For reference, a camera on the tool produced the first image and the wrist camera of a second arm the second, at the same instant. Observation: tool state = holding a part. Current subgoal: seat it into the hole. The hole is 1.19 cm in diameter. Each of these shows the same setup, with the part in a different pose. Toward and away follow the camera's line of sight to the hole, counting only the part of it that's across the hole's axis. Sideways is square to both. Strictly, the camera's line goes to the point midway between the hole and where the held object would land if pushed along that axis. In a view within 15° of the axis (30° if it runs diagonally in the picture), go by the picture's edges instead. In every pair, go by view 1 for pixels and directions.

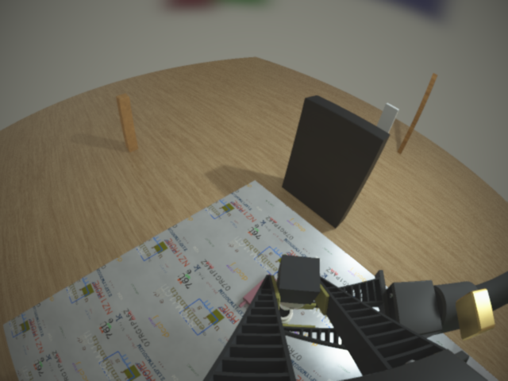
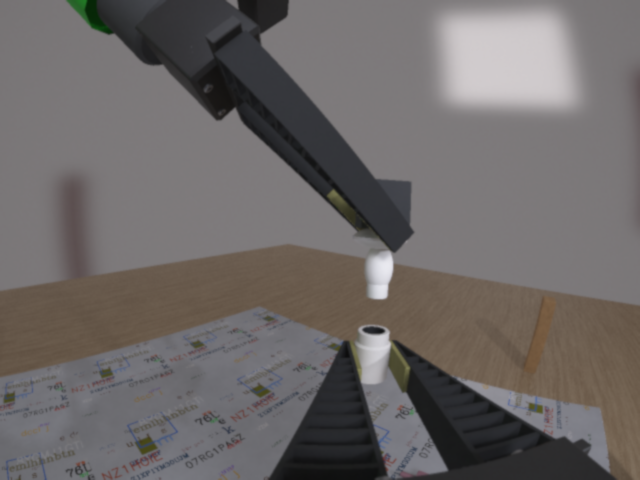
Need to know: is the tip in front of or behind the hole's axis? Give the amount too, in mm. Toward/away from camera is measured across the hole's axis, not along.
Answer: 0 mm
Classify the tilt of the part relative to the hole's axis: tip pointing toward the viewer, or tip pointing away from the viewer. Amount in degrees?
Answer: 0°
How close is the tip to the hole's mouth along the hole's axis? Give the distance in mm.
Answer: 20 mm

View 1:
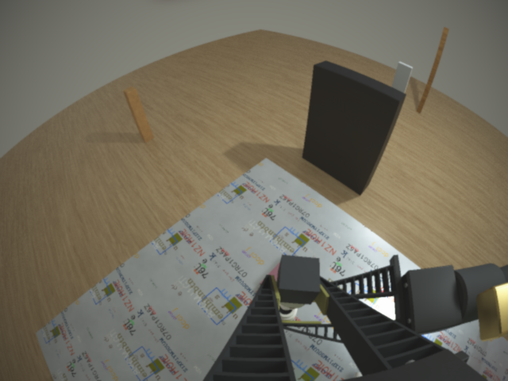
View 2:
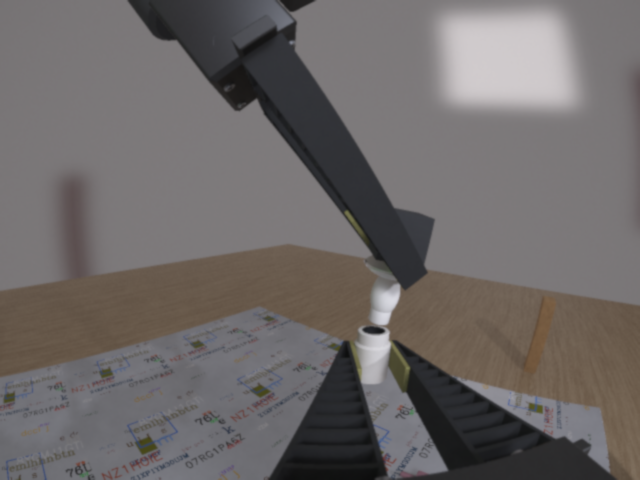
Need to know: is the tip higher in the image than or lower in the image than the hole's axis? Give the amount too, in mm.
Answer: Higher, 2 mm
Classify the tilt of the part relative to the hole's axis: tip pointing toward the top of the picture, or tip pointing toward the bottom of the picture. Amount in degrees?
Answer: Down, 7°
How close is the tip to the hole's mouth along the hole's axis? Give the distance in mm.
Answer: 6 mm

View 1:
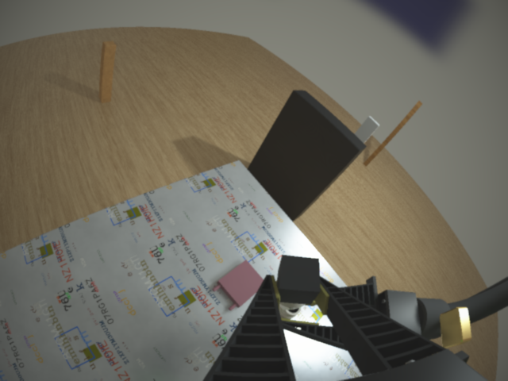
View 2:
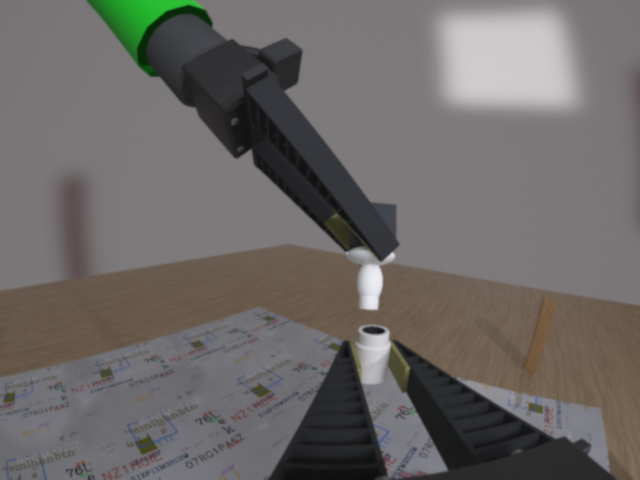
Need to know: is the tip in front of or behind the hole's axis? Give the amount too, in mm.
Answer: In front, 10 mm
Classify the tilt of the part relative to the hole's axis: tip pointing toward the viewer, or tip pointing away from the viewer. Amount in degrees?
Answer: Away, 13°
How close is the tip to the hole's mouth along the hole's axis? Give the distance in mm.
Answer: 9 mm

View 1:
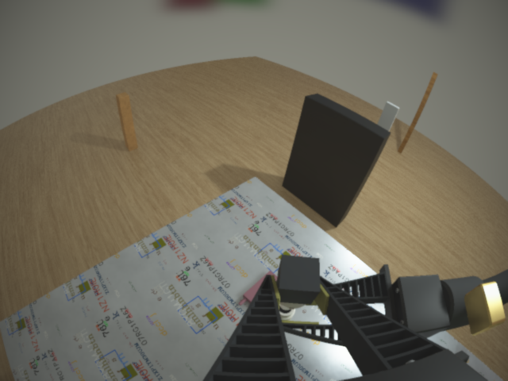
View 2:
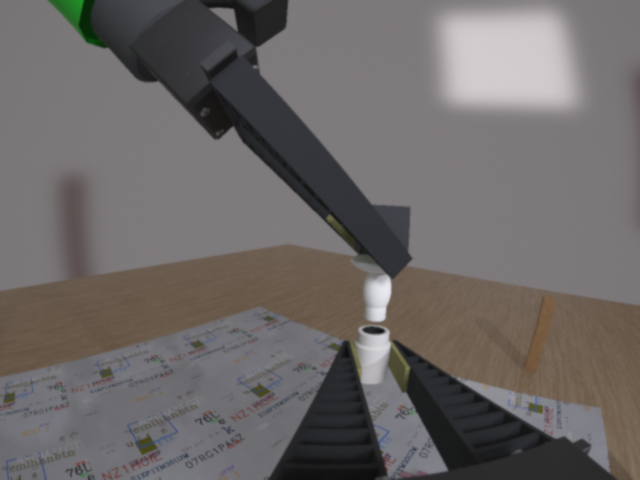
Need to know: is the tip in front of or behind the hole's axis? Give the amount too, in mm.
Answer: 0 mm
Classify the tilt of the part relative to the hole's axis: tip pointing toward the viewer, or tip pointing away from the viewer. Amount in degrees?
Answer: 0°
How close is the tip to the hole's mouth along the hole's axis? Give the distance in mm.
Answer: 7 mm

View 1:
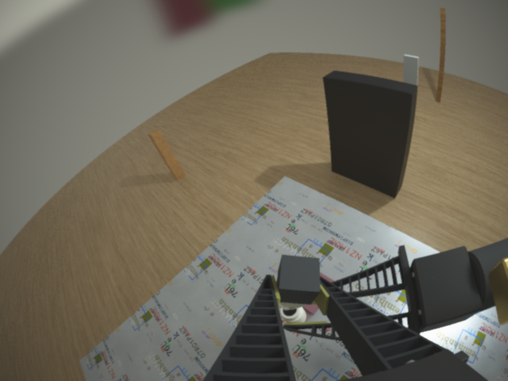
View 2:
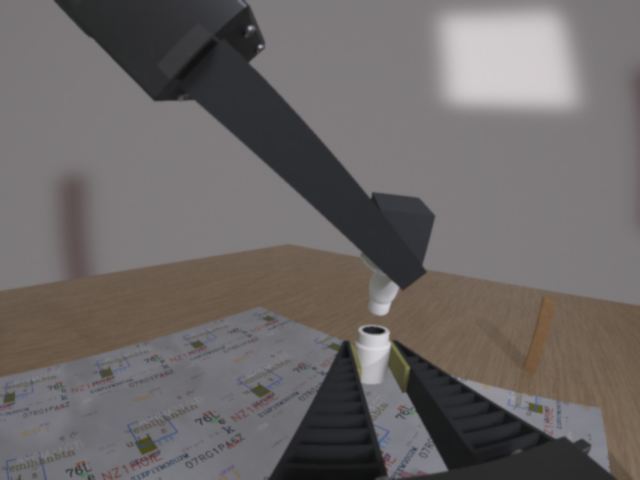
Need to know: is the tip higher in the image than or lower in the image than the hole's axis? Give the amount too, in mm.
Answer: Higher, 2 mm
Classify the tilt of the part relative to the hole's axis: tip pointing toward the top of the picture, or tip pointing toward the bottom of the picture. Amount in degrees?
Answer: 0°
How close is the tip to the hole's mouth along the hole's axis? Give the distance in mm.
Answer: 13 mm
